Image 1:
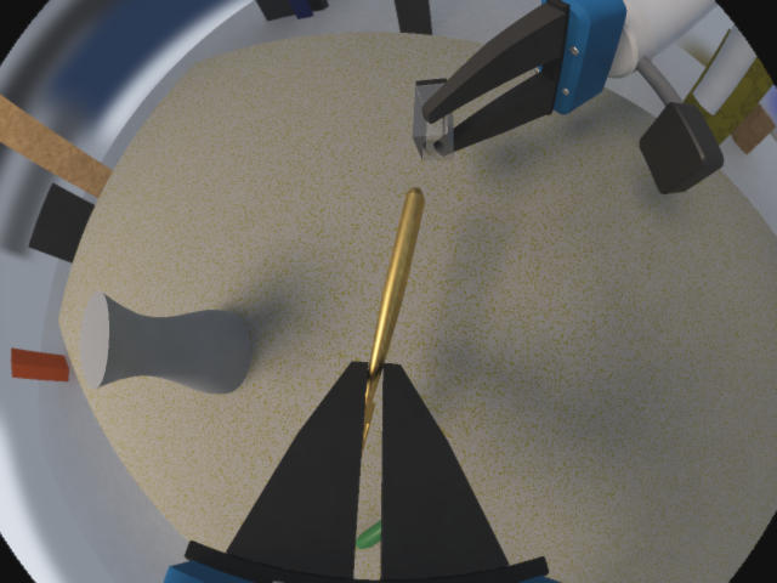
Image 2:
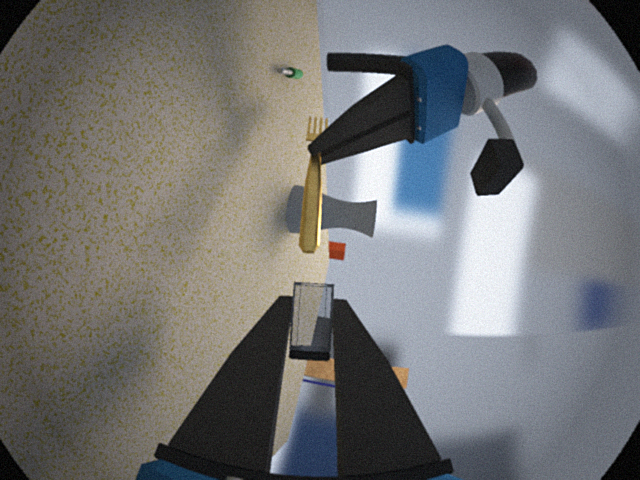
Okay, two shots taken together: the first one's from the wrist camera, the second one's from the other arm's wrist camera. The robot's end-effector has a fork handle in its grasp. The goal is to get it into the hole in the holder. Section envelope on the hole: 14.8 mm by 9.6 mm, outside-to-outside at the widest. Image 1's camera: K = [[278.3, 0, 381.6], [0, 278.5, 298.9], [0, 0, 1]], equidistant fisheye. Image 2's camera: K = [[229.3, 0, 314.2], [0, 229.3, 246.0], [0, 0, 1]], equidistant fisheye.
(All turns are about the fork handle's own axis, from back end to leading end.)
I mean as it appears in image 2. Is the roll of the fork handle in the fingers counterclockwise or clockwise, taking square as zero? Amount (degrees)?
24° clockwise

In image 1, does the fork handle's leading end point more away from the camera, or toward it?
away

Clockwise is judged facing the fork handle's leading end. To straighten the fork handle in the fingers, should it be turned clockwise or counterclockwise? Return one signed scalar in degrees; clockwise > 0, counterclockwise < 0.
-24

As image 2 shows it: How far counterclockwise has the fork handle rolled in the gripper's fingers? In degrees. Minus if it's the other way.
-24

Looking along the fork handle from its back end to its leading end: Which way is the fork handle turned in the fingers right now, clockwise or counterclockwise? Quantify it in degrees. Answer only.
24° counterclockwise
